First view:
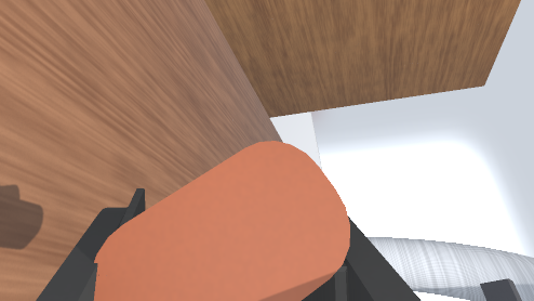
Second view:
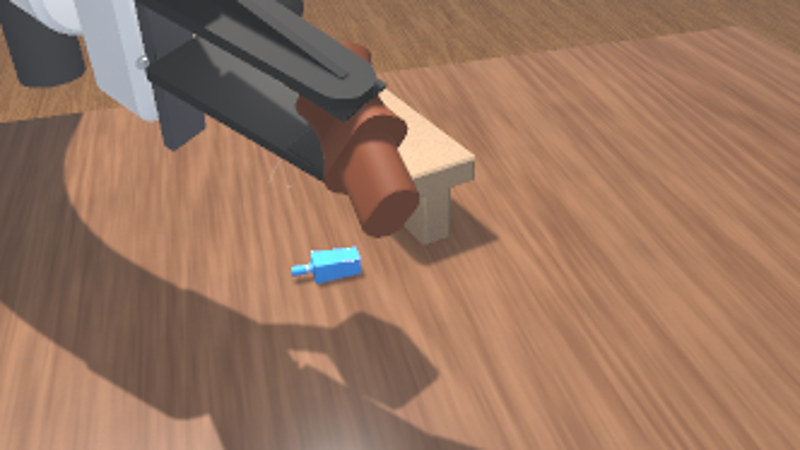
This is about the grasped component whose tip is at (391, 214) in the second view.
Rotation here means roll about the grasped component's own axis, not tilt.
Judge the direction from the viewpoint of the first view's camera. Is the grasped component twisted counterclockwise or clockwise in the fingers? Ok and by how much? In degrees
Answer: counterclockwise, 29 degrees
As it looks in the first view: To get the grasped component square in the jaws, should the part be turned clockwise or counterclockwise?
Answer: clockwise
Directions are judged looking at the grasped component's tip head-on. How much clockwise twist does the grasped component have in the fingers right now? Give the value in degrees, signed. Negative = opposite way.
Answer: +29
